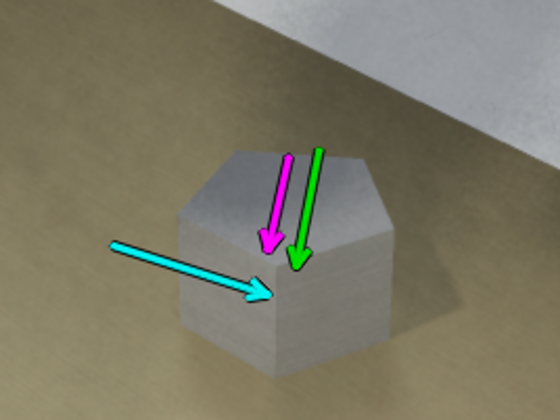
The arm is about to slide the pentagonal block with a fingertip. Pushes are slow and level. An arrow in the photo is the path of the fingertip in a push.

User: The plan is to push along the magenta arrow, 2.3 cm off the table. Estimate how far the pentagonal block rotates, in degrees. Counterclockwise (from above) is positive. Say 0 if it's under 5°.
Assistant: 26
